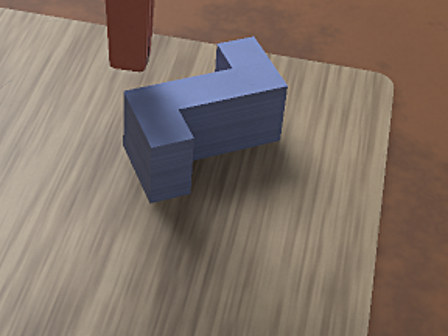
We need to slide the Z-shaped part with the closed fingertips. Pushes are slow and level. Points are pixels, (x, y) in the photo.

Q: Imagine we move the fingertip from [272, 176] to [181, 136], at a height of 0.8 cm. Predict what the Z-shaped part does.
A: It slides, and turns clockwise by about 20° (seen from above).
